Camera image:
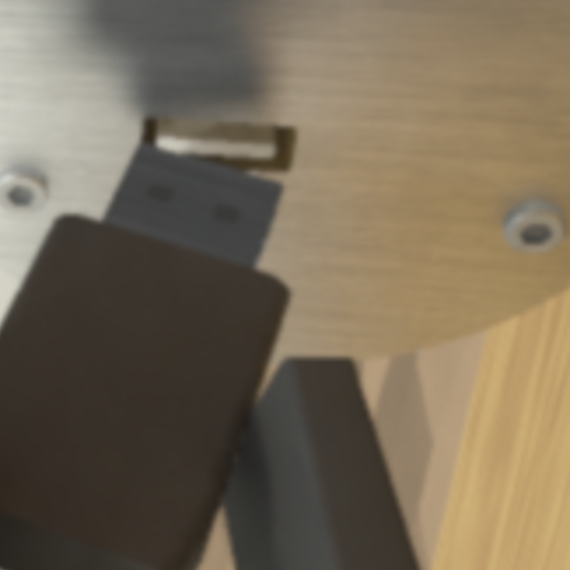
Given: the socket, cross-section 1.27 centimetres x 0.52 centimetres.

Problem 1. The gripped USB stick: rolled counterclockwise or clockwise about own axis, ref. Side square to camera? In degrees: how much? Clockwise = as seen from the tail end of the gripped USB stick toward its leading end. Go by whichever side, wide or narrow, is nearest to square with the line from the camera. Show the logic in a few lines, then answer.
Across its leading end, its midline runs from (135, 159) to (280, 202)
Square to the camera, that would run from (136, 152) to (277, 208)
So it's rolled about 7° counterclockwise
=> 7° counterclockwise
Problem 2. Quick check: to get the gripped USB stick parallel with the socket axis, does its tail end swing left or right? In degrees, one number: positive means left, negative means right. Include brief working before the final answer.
Leading end at (206, 180)
30 mm back along its center line: (94, 441)
If it were straight, that would be at (214, 459)
The difference has a component of 119.3 px left
At about 14.94 px/mm, that's 119.3 / 14.94 = 8.0 mm
Its tail end leans asin(8.0 / 30) = 15° that way, so its leading end points right
=> -15
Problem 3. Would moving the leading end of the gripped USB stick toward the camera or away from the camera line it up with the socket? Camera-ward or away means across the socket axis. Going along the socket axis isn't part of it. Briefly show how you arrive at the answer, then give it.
Leading end at (206, 180), socket at (216, 145)
Gap along the axis ≈ 5.7 mm
Pushed straight in, it lands at (205, 137)
Its miss has a component of 7.9 px toward the camera
Scale that way ≈ 9.29 px/mm
Offset = 7.9 / 9.29 = 0.9 mm
=> away
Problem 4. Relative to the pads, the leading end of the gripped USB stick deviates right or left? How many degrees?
27° right
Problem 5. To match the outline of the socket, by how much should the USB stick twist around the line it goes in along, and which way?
Anticlockwise, 4°.
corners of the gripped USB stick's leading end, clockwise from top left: (139, 138), (286, 181), (274, 222), (131, 179)
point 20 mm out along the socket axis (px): (222, 308)
